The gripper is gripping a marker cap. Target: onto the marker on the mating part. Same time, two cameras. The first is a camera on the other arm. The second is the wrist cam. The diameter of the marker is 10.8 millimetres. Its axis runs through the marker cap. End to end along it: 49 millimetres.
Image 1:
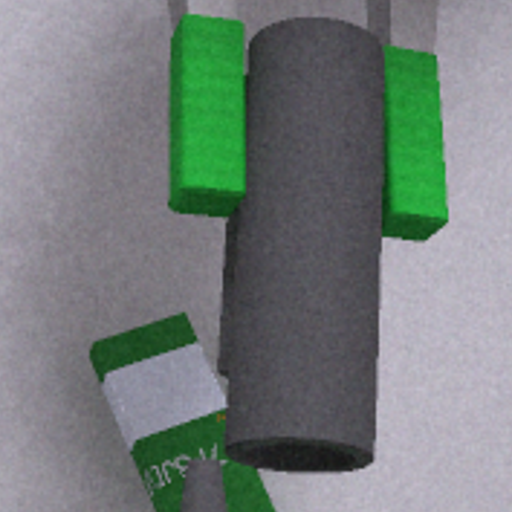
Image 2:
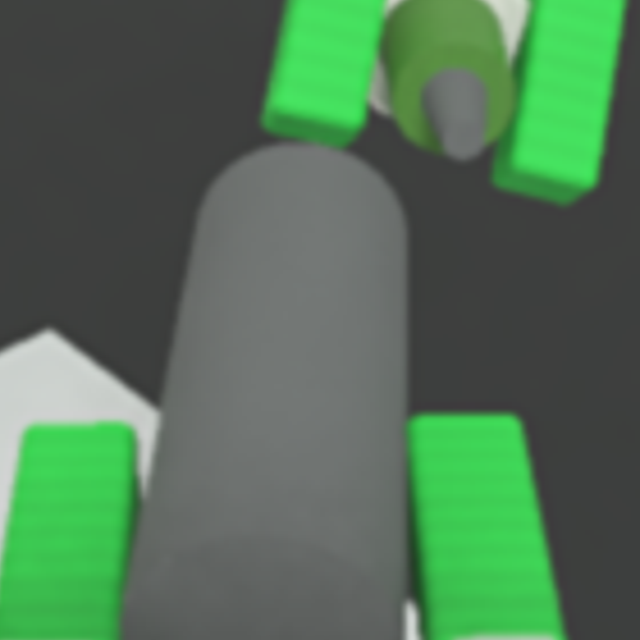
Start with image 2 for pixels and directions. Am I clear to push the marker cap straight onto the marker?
No. Tilt the marker cap's rear end 4° to the right, pivoting on its leading end. Shift the marker cap 13 mm to the right and 5 mm nearer to the camera. Then guide it straight on.

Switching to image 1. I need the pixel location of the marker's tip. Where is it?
[203, 461]

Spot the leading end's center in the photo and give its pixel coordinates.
[299, 458]

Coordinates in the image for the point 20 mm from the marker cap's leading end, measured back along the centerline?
[307, 280]

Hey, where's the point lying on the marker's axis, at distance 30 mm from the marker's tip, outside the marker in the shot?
[203, 177]

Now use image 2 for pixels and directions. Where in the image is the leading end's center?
[301, 236]

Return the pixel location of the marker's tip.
[463, 139]

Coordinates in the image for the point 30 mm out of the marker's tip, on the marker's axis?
[508, 338]

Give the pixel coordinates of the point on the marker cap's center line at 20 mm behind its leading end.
[288, 373]

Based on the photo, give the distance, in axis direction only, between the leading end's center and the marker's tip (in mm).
2

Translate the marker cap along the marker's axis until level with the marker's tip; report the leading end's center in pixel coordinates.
[301, 223]

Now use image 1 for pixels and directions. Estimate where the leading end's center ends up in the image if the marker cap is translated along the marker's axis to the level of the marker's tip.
[299, 479]

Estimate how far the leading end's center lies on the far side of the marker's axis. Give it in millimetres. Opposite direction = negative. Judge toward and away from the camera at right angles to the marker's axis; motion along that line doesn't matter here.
10

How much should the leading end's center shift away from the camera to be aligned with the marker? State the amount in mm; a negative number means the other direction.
-10

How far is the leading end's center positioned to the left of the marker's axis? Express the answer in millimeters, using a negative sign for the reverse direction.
-10

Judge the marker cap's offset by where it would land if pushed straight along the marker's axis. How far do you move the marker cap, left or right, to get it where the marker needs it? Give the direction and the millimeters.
10 mm left

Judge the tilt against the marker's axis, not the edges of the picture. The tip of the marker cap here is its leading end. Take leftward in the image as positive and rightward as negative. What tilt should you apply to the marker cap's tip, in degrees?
-4°

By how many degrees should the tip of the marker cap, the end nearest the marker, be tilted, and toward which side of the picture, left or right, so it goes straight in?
4° to the right
